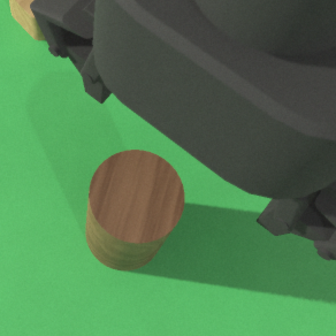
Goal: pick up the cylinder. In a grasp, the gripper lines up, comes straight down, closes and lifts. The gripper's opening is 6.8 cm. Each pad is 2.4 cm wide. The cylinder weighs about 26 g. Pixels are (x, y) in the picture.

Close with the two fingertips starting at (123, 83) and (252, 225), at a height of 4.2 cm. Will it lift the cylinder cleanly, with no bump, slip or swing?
No.
